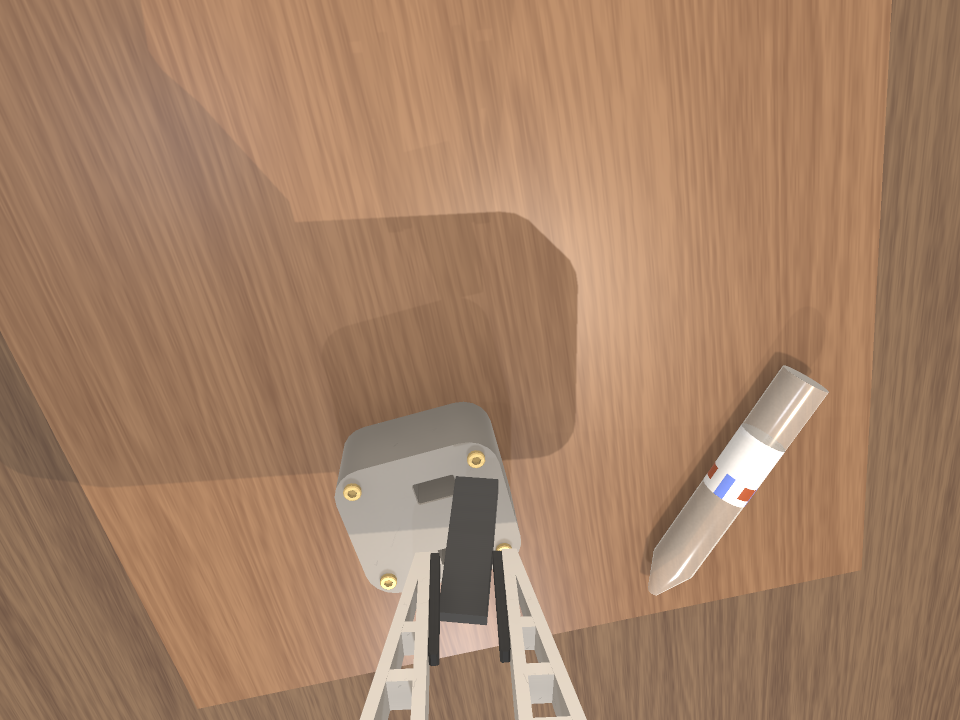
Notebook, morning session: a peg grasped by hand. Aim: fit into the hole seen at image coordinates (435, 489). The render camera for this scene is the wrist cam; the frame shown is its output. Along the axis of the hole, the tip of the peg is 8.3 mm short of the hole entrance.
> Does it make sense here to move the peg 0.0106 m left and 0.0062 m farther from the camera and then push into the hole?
Not yet. Tilt the peg's tail end 11 deg right and 27 deg closer to the camera, pivoting on its leading end. Roll it 13 deg counterclockwise, as seen from its tail end. Then make that move, and slide it straight in.

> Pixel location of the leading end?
(477, 483)

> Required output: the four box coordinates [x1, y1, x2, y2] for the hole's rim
[412, 474, 459, 504]

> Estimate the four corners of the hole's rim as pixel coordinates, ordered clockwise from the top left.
(412, 485), (453, 474), (459, 493), (419, 504)

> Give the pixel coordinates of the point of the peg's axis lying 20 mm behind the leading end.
(468, 560)

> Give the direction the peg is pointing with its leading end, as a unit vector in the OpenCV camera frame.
[0.10, -0.77, 0.63]

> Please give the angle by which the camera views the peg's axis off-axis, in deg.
61

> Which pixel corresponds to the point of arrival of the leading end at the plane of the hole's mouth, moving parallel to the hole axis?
(474, 465)
